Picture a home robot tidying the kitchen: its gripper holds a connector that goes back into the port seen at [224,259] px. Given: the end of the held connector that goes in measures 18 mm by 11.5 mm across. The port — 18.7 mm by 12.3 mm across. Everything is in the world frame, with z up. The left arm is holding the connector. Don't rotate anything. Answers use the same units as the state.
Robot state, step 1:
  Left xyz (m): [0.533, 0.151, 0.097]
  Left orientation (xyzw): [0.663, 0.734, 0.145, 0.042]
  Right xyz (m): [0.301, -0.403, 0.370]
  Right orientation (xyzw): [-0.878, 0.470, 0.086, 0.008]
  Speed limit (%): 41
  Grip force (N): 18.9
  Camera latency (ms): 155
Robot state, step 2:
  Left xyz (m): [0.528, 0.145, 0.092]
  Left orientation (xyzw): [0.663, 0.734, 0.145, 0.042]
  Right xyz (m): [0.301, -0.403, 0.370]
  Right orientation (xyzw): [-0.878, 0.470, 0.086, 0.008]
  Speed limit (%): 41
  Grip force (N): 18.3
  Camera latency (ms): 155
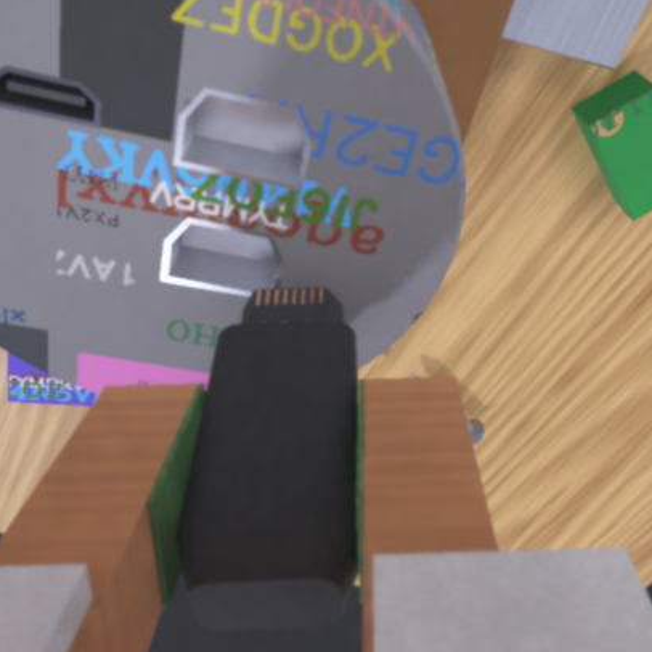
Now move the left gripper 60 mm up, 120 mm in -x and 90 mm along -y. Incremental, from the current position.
[-0.120, -0.090, 0.060]
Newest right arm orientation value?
[-0.878, 0.470, 0.086, 0.008]
